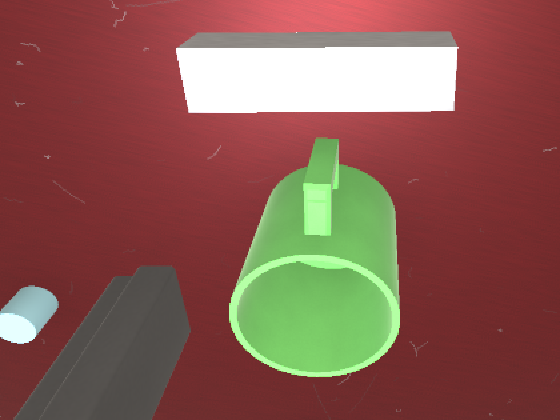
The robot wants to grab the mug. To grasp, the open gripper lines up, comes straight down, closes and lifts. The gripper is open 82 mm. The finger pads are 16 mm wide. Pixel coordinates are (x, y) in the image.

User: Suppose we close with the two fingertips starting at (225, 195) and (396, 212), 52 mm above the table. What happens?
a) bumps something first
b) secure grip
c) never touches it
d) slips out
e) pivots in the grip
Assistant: b
